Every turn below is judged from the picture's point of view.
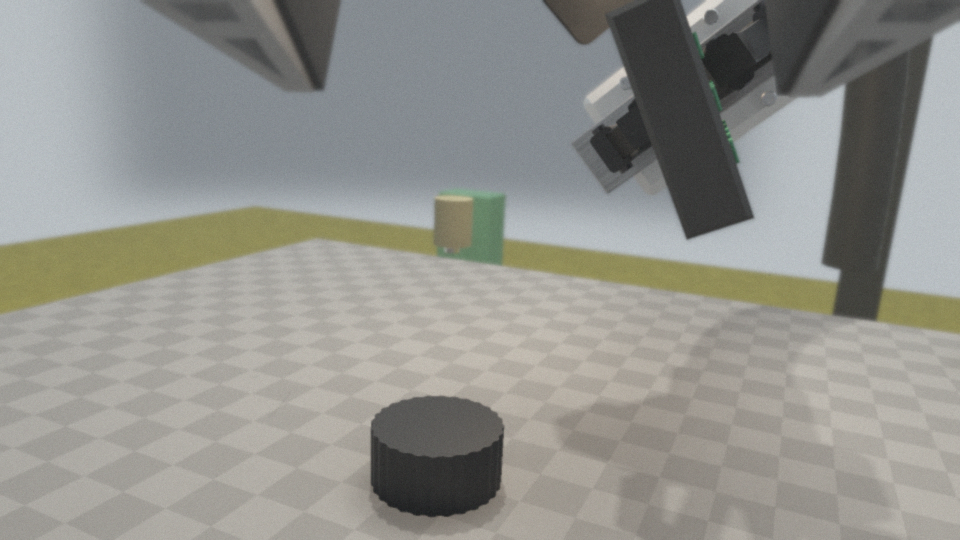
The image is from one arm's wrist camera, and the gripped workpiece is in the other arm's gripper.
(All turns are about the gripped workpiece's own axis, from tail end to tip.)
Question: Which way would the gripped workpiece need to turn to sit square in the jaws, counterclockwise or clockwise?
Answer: Counterclockwise
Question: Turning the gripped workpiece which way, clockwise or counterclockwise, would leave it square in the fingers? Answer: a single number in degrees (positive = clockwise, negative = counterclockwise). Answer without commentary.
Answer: -15
